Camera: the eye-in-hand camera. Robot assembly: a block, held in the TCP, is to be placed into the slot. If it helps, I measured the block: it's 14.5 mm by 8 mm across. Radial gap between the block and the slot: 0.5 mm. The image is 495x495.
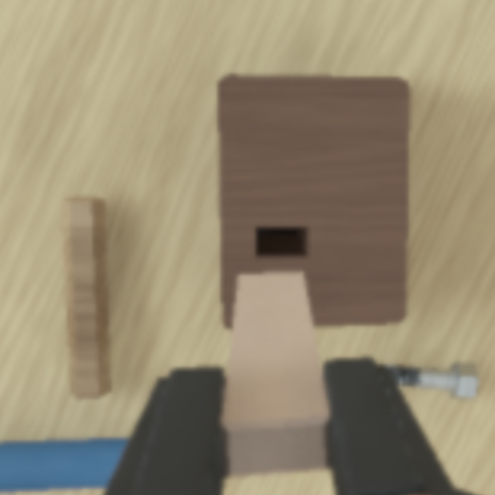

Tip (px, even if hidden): (271, 289)
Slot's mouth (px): (282, 241)
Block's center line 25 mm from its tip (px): (272, 320)
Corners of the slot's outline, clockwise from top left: (255, 227), (308, 226), (308, 256), (255, 257)
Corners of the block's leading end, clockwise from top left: (242, 277), (299, 274), (300, 301), (243, 304)
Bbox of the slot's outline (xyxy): [255, 226, 308, 257]
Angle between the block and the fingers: 0 degrees
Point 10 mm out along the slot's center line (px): (284, 247)
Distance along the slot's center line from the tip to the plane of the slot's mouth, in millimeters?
Unclear when looking along the axis: roughly 46 to 74 mm. A look from the side would help.
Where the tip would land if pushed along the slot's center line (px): (261, 244)
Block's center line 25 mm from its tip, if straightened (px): (277, 316)
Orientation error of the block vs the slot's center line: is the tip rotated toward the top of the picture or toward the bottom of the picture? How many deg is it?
Up, 1 degree
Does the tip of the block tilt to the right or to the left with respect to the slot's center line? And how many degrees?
Right, 2 degrees
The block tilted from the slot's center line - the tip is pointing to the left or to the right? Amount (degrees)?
Right, 2 degrees
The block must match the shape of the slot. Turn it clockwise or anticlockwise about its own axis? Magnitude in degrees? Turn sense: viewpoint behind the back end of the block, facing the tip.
Clockwise, 1 degree
